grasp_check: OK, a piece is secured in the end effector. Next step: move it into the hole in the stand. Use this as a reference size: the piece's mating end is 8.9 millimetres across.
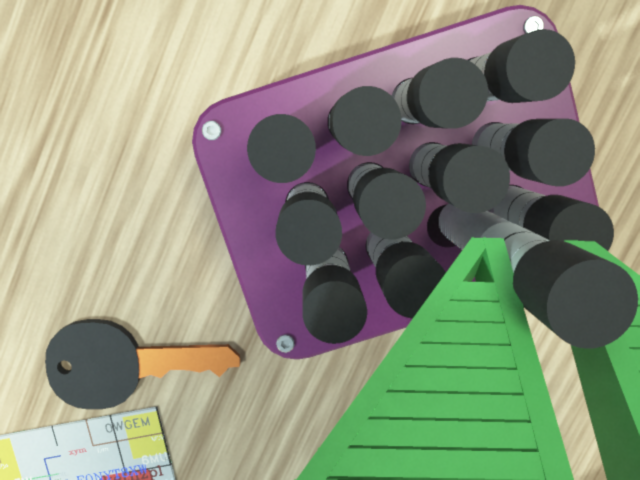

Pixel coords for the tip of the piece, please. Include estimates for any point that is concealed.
(458, 220)
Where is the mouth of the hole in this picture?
(448, 225)
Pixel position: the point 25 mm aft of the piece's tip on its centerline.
(492, 241)
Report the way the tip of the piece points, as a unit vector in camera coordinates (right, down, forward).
[-0.03, -0.19, 0.98]
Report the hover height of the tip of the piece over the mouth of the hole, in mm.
2
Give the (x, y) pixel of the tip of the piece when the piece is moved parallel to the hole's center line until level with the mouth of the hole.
(456, 218)
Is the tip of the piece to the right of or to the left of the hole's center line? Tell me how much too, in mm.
2 mm right
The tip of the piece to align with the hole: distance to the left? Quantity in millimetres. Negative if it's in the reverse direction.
2
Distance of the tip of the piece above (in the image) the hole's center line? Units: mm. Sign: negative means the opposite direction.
2
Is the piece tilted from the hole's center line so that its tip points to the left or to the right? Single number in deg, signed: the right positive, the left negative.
0
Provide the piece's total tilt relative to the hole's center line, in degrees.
0
